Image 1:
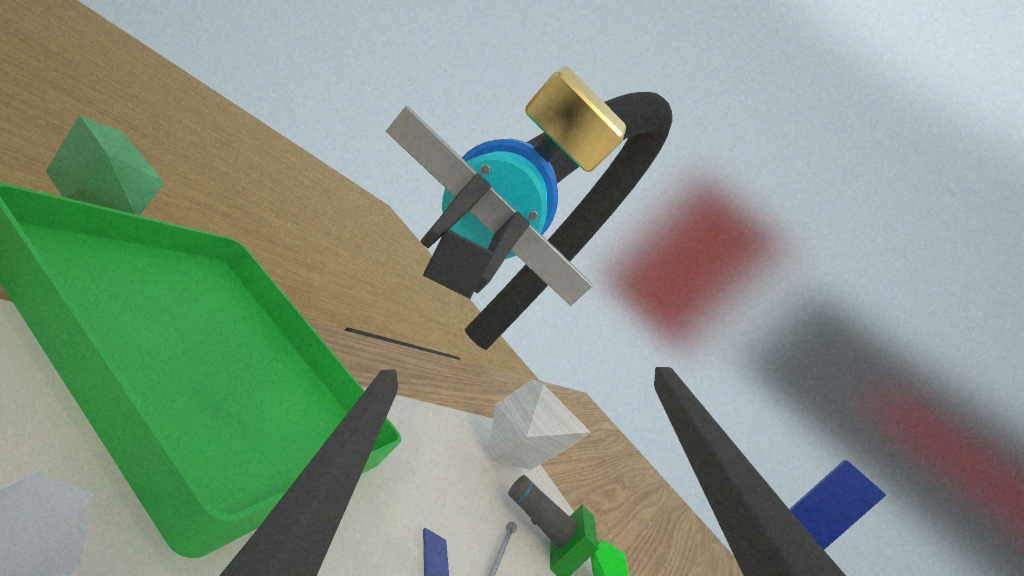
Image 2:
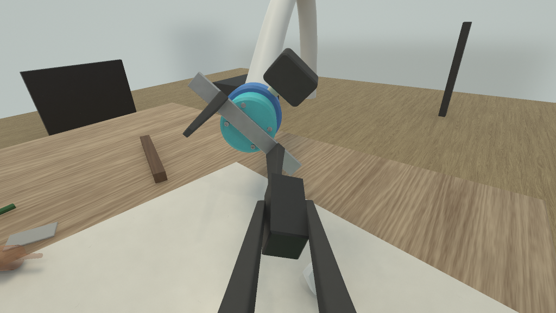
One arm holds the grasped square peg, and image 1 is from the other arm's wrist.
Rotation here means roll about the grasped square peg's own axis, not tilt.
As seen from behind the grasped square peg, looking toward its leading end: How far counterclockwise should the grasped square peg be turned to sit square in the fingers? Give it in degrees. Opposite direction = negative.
16
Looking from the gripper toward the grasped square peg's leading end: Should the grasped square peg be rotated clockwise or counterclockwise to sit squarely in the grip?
counterclockwise
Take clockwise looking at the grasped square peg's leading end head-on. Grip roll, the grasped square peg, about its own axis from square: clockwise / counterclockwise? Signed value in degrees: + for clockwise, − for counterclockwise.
-16
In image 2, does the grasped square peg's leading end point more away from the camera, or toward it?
away
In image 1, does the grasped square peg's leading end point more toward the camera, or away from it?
toward
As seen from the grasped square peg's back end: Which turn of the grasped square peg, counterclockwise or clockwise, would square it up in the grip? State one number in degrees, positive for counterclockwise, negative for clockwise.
16
